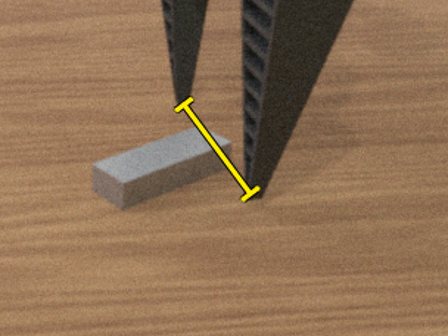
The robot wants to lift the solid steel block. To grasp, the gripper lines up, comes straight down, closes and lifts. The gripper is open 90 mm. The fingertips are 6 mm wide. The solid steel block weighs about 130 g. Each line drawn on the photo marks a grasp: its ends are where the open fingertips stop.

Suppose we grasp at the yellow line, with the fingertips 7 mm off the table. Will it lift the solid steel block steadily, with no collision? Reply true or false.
false
